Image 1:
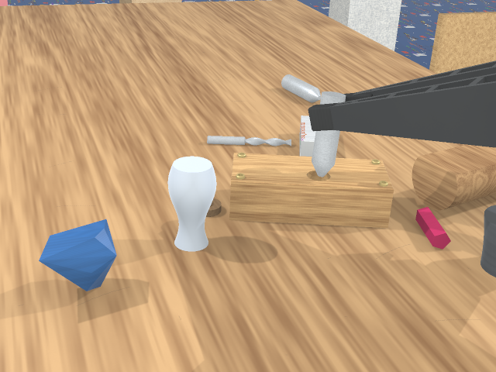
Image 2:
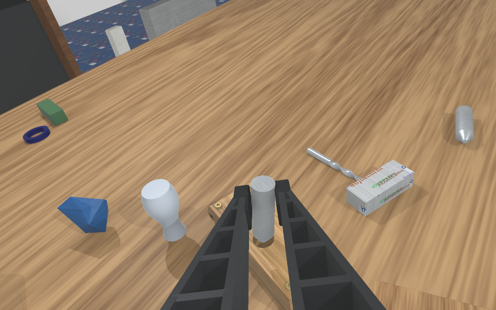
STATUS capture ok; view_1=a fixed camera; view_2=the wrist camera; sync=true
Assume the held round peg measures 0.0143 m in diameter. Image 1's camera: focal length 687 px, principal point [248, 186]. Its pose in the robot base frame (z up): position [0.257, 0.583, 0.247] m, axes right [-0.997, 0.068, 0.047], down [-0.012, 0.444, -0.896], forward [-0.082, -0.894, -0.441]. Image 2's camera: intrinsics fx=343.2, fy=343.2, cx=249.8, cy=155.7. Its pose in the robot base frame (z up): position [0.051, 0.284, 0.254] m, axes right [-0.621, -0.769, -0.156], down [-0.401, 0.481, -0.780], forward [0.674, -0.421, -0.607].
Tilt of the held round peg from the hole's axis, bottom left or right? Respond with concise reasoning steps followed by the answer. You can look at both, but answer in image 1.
Bottom at [320, 175]
50 mm back along its center line: [333, 96]
If it were straight, that would be at [329, 98]
The difference has a component of 4.3 px right
At about 1.72 px/mm, that's 4.3 / 1.72 = 2.5 mm
Its rear end leans asin(2.5 / 50) = 3° that way, so its bottom points left
=> left
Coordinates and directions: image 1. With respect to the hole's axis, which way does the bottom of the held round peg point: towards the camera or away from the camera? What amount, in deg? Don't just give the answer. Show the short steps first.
If it were straight, the held round peg would be seen about 65° from end-on
It's seen about 72° from end-on
Its rear end leans 72 - 65 = 7° away from the camera, so its bottom points towards the camera
=> towards, 7°
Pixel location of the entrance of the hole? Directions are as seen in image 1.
[318, 175]
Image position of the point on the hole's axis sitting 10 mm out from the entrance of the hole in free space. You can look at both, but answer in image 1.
[320, 160]
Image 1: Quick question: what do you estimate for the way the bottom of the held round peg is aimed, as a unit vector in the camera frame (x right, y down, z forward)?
[-0.11, 0.93, 0.34]
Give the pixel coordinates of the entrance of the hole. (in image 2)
[263, 238]
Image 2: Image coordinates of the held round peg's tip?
[263, 240]
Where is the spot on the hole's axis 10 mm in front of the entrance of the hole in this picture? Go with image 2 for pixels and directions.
[261, 229]
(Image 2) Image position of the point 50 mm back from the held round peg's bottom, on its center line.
[262, 184]
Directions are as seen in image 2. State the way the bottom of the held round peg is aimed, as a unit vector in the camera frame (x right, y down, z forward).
[0.03, 0.79, 0.61]
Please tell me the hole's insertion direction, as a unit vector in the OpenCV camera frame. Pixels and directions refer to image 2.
[0.16, 0.78, 0.61]
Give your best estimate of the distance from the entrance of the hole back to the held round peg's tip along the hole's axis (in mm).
0.4 mm
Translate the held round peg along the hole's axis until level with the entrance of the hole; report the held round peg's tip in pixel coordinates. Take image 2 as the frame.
[263, 240]
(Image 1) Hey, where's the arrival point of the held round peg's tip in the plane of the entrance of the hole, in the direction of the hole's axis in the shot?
[320, 176]
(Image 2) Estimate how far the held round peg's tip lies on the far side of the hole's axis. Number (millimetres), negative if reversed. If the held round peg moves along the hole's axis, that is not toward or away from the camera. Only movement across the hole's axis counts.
-1.6
